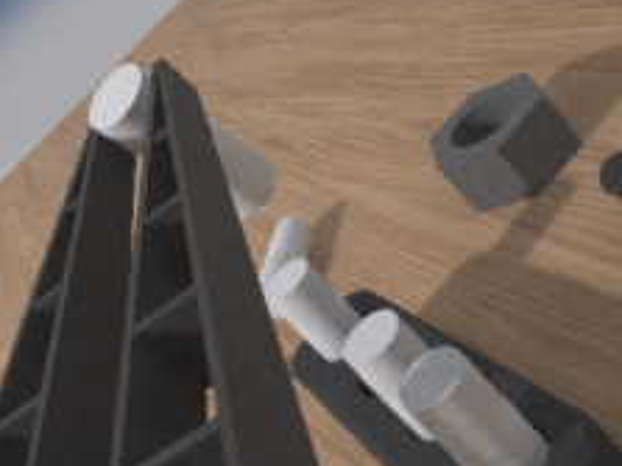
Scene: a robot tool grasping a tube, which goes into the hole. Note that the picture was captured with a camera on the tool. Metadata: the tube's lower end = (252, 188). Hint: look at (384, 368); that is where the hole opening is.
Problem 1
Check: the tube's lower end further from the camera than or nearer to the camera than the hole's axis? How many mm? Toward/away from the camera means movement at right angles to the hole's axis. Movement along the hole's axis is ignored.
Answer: Nearer, 17.6 mm

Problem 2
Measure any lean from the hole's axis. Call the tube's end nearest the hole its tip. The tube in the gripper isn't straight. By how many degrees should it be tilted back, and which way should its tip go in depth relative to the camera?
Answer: 21°, tip toward the camera

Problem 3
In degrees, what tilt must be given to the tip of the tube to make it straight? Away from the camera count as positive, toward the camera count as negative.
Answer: -21°

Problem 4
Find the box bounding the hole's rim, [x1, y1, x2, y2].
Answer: [357, 339, 413, 397]

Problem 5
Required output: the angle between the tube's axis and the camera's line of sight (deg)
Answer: 51°

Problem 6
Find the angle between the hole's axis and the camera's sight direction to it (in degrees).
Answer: 59°

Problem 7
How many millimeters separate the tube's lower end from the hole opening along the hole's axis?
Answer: 62.4 mm

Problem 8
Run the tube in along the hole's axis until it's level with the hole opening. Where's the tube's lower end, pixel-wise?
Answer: (435, 378)
